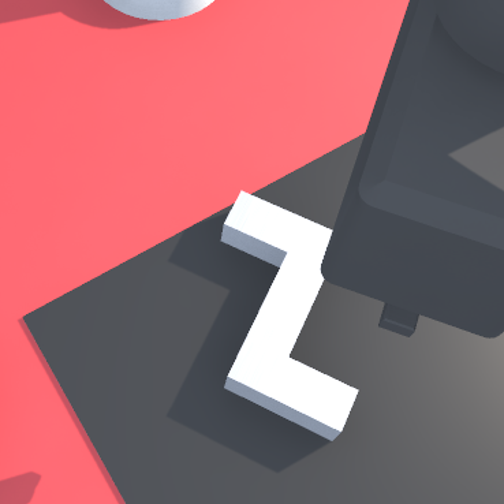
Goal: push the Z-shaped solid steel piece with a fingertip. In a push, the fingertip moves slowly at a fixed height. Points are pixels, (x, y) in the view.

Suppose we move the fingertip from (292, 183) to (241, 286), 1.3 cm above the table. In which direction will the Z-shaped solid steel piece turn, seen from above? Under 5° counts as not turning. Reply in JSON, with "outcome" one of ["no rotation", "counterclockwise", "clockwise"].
{"outcome": "counterclockwise"}
